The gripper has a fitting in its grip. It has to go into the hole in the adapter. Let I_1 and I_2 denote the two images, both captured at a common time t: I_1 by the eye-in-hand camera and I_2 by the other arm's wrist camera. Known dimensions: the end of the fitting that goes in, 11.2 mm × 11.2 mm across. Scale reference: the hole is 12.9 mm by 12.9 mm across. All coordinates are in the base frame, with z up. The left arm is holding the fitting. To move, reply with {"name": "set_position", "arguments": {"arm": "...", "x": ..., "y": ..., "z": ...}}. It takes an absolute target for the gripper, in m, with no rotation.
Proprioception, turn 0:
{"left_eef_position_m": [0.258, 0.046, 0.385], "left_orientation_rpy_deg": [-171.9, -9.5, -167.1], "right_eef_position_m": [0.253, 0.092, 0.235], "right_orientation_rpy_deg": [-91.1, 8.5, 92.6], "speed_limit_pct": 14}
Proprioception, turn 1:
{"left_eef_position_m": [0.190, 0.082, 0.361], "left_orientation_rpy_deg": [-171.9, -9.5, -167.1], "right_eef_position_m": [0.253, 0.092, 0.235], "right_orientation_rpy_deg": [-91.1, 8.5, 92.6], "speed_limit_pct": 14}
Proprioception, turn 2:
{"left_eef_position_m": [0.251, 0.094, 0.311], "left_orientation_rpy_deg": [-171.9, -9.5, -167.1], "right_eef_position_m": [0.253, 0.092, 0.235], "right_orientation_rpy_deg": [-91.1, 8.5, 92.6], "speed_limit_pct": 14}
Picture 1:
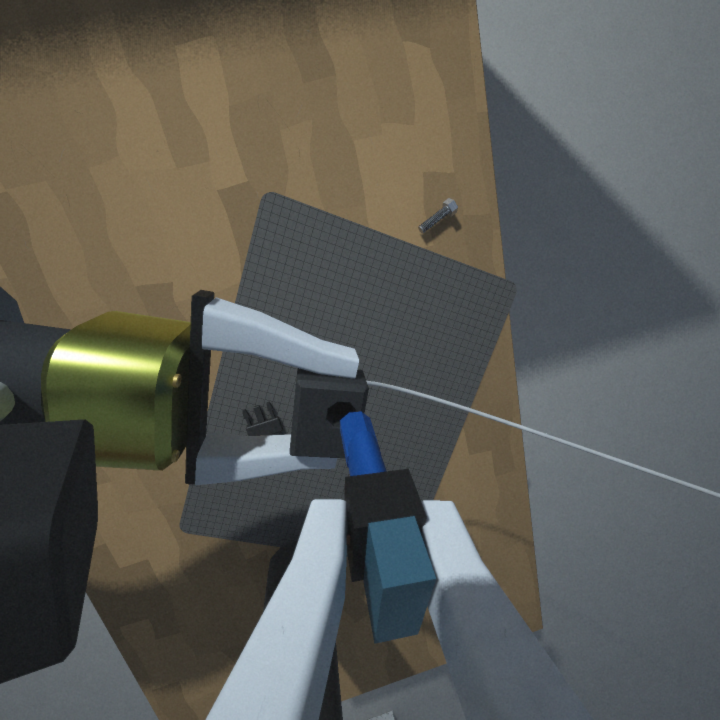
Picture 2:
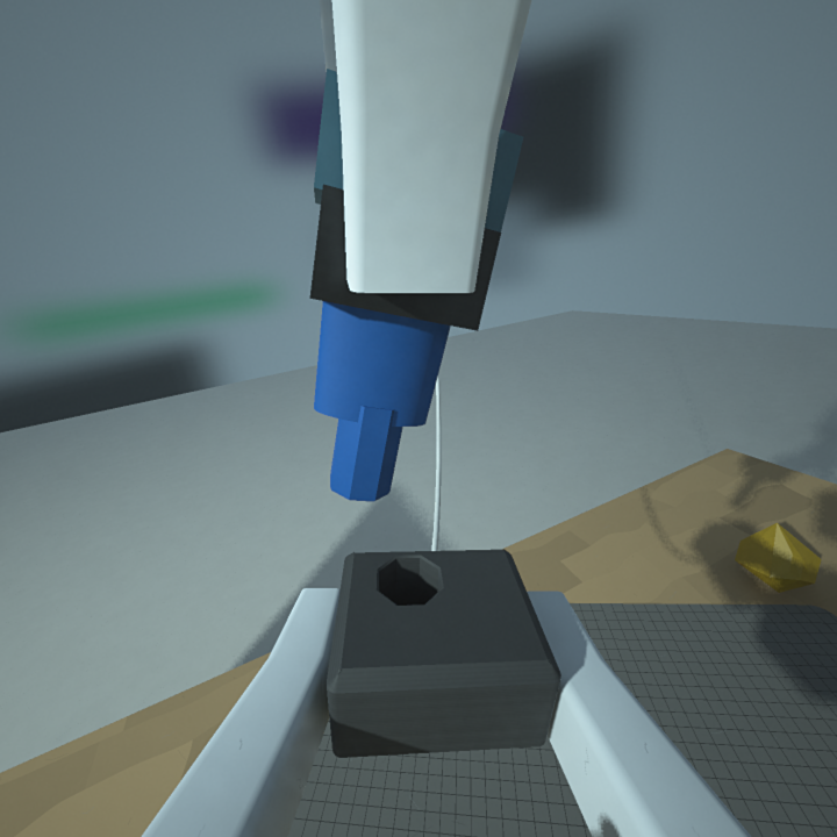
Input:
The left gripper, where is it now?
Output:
[0.251, 0.094, 0.311]
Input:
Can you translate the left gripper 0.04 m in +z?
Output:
{"name": "set_position", "arguments": {"arm": "left", "x": 0.251, "y": 0.094, "z": 0.351}}
